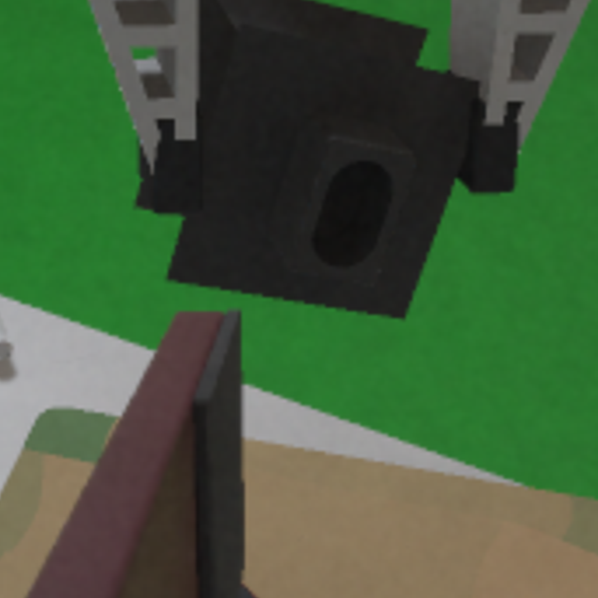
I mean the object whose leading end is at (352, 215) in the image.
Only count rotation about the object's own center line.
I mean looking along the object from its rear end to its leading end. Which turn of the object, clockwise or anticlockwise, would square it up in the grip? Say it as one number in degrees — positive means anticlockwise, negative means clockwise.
-16.0

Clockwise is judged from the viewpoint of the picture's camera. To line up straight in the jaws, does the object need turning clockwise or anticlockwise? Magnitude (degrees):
anticlockwise, 16.0°

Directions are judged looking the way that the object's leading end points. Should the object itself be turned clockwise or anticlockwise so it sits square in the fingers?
clockwise

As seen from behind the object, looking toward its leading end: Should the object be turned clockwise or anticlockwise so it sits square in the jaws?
clockwise
